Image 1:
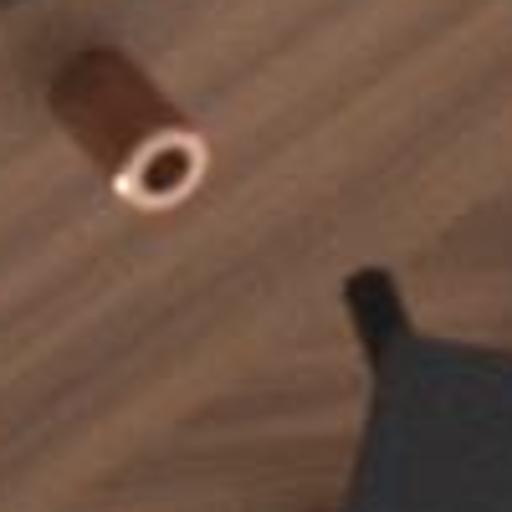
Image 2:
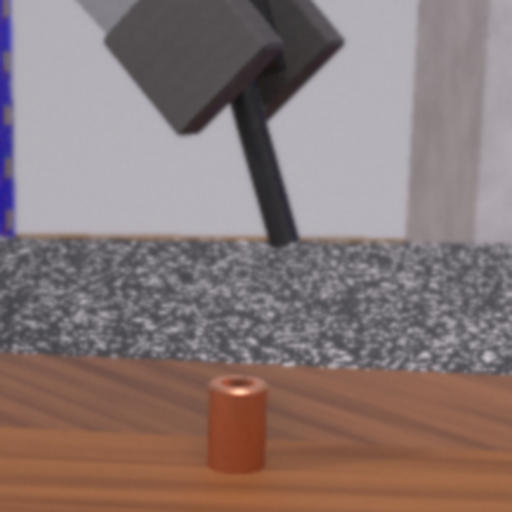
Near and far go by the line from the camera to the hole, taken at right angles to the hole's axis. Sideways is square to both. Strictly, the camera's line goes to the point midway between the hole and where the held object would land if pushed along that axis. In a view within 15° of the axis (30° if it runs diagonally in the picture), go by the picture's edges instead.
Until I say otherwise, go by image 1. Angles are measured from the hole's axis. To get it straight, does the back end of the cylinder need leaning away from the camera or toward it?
Away from the camera

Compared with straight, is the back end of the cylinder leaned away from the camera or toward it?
Toward the camera

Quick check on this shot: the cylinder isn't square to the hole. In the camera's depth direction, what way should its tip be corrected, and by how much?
Toward the camera, 10°

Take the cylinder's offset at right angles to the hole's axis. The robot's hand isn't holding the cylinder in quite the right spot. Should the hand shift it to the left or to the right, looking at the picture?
It should shift it to the left.

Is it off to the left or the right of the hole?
right

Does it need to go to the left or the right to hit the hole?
left

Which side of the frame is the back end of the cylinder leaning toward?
Left

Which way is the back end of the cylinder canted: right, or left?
It's canted left.

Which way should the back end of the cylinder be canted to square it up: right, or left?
It should be canted right.
